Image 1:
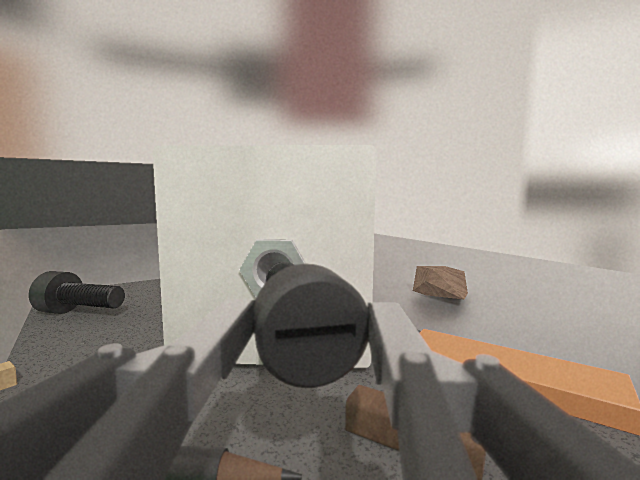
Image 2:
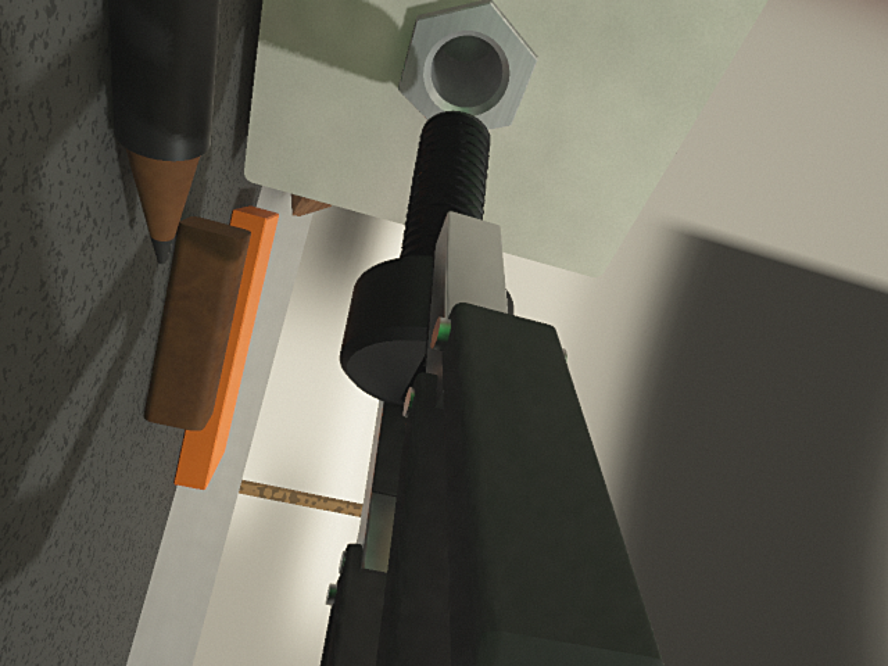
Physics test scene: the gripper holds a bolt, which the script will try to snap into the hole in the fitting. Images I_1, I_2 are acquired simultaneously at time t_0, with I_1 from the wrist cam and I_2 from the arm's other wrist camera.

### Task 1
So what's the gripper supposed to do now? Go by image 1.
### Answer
Tilt the bolt's rear end 16.7 degrees to the left, pivoting on its leading end. Shift the bolt 9.3 mm to the left. Then push it straight in.
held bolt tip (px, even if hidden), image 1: [283, 279]
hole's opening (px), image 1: [273, 270]
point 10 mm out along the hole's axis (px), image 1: [270, 274]
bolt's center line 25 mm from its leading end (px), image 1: [291, 291]
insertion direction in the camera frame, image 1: [0.05, -0.14, 0.99]
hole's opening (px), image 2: [466, 75]
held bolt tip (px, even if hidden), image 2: [455, 137]
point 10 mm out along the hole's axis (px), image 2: [466, 89]
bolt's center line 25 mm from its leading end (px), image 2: [446, 204]
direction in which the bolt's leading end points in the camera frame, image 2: [0.10, -0.85, 0.51]
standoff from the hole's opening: 21.1 mm
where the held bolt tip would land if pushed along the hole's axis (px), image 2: [457, 104]
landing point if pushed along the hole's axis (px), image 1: [289, 270]

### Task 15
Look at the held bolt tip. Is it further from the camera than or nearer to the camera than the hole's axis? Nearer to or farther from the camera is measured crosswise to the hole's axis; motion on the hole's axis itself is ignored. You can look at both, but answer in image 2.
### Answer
further
